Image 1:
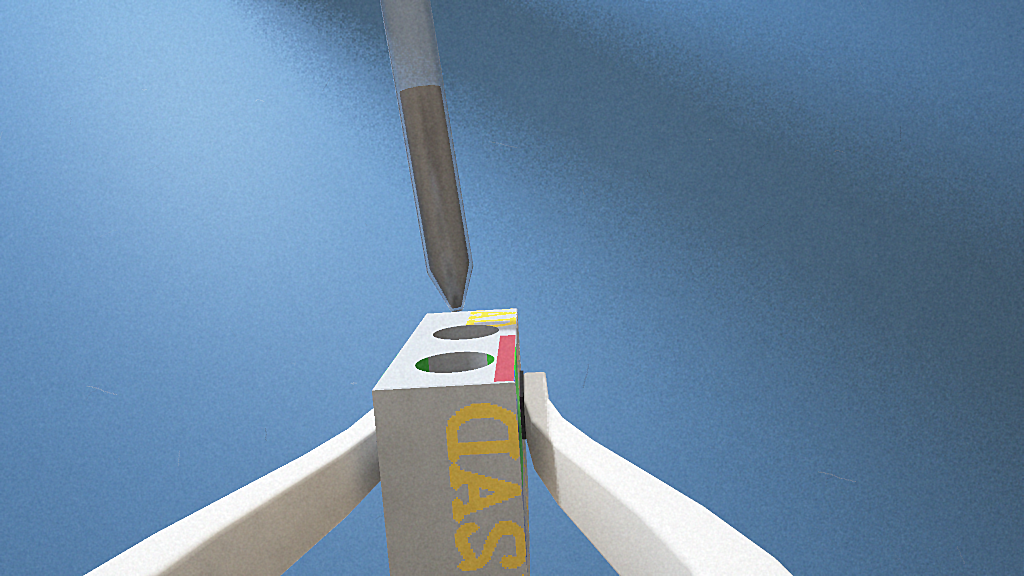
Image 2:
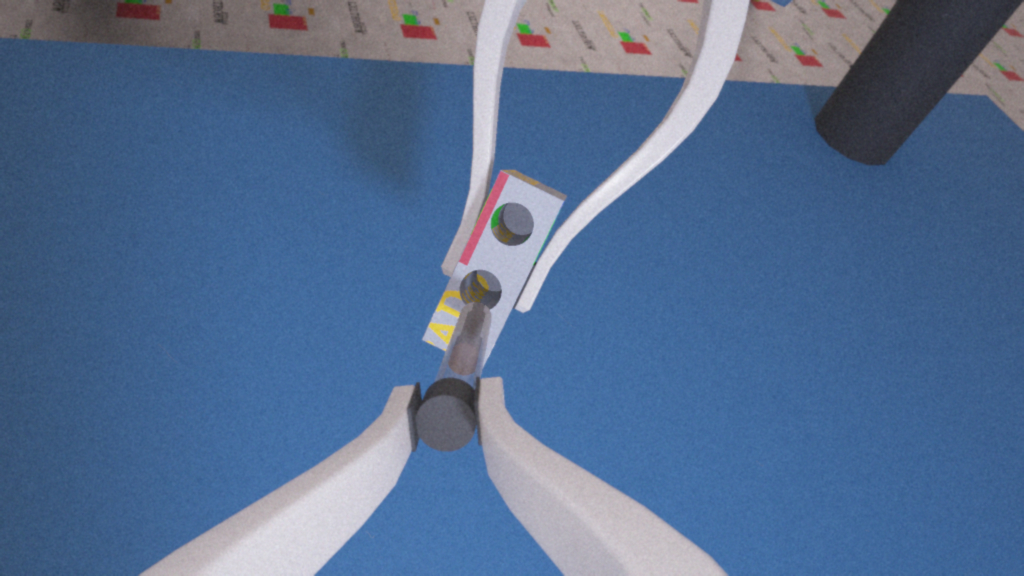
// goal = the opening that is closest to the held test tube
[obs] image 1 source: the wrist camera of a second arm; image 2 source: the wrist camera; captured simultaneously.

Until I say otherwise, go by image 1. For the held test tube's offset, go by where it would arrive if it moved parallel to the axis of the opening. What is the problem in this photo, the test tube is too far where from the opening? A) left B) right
A

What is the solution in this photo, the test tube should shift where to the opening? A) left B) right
B

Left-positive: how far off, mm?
2 mm

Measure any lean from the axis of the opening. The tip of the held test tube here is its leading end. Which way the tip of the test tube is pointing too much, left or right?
It points too much to the right.

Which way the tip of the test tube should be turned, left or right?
It should be turned to the left.

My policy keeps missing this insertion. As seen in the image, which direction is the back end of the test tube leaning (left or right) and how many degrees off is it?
Left, 5.1 degrees

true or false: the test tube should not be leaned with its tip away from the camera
false

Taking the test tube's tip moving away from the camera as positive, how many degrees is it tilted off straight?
-2.1°

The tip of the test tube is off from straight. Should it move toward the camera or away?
away

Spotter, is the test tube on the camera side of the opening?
No

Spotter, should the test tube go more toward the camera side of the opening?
Yes
